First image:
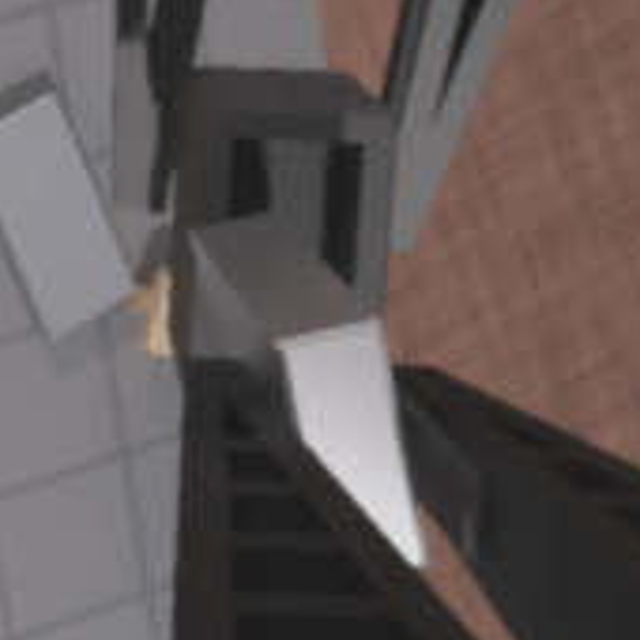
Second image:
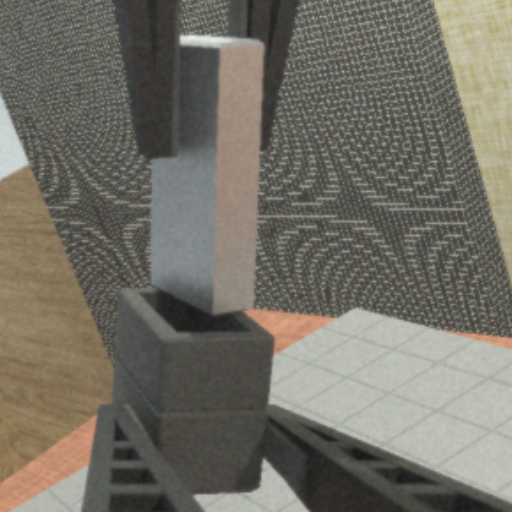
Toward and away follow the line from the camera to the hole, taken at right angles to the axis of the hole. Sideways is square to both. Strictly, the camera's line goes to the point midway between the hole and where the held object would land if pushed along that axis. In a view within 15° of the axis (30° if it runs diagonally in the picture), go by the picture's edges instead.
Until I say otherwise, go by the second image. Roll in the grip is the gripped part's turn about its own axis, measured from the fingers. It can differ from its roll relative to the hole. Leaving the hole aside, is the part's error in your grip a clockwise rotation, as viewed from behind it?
No

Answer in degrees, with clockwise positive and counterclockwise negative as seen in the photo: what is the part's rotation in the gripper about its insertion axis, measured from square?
-15°

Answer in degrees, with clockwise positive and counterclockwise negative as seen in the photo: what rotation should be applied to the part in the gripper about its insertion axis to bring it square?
+15°

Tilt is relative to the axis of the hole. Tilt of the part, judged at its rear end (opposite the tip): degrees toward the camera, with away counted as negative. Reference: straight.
3°

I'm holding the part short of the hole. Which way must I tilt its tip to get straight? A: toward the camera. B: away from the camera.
A

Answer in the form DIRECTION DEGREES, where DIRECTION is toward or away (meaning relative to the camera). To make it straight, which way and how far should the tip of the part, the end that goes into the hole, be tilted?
toward 3

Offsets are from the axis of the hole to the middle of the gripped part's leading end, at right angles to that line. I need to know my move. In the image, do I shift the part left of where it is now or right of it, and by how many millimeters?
Left of it, 1 mm

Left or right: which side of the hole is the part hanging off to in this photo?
right

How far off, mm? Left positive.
-1 mm

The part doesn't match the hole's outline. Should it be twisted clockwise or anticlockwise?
clockwise

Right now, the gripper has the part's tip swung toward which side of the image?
Right

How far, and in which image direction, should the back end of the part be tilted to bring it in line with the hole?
3° to the right

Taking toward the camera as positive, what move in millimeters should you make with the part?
6 mm
